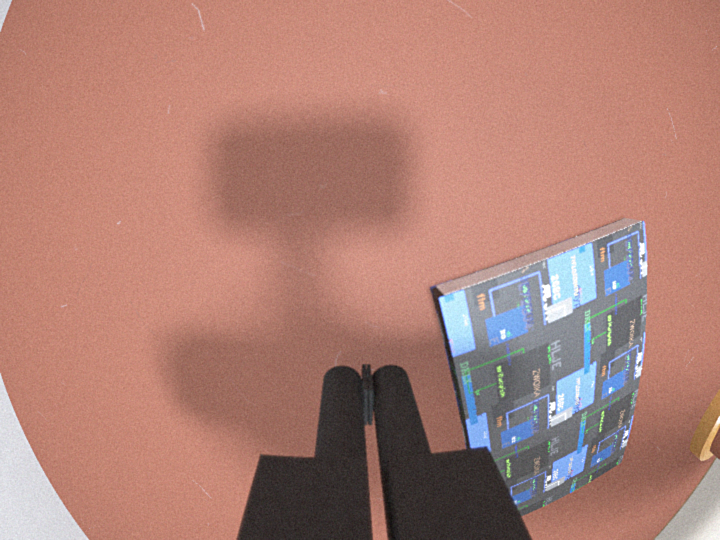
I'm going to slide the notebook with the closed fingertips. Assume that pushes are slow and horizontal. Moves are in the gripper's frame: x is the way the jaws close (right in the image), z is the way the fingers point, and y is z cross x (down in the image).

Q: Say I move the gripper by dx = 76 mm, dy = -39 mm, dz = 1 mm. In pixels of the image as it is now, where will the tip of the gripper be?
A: (566, 273)

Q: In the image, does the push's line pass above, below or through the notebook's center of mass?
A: Above it

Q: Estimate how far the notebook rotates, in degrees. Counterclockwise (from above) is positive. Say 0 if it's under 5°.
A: -34

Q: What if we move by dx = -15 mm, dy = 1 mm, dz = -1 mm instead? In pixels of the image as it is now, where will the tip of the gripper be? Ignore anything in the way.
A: (323, 385)

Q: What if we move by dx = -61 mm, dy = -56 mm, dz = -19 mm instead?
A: (151, 236)
